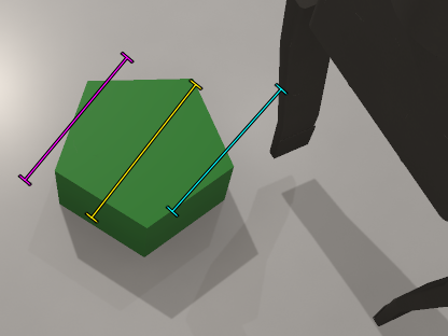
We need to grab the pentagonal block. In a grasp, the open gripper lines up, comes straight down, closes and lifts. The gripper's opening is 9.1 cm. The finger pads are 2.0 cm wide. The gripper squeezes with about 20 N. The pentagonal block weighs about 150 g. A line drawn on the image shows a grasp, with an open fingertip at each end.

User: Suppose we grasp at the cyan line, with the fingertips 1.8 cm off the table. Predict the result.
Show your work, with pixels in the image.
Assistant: Open fingertips: (172, 211) and (281, 89)
Way in: a finger hits the pentagonal block at (158, 183).
Answer: A finger hits the pentagonal block on the way in.
